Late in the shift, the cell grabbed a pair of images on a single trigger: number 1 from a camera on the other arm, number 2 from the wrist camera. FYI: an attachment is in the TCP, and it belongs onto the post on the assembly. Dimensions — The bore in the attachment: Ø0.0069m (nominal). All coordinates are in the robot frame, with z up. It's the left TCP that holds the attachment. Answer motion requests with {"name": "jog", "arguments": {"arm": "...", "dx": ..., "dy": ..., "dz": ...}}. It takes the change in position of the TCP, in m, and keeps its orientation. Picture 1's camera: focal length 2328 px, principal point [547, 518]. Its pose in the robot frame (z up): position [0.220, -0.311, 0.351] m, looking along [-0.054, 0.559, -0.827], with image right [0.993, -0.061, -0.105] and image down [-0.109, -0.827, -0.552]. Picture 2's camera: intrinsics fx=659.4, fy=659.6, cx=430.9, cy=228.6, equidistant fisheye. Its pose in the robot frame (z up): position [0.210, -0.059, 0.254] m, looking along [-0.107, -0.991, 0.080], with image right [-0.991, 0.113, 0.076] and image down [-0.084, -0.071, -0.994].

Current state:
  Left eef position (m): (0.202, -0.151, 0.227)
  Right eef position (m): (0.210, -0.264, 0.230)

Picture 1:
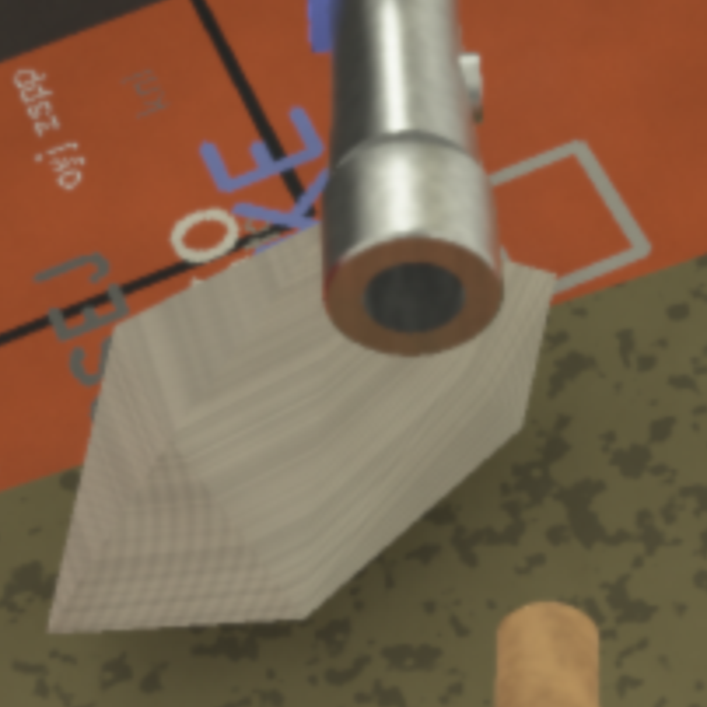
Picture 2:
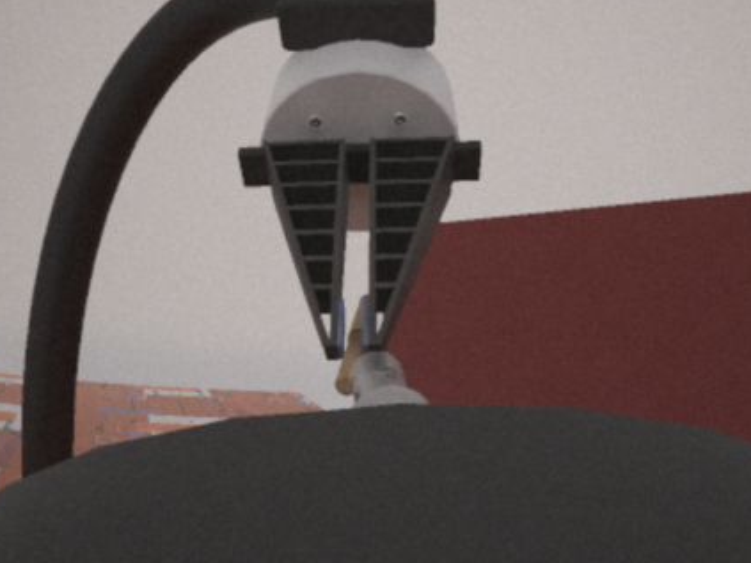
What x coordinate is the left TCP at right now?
0.202 m

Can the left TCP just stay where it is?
{"name": "jog", "arguments": {"arm": "left", "dx": 0.000, "dy": 0.000, "dz": 0.000}}
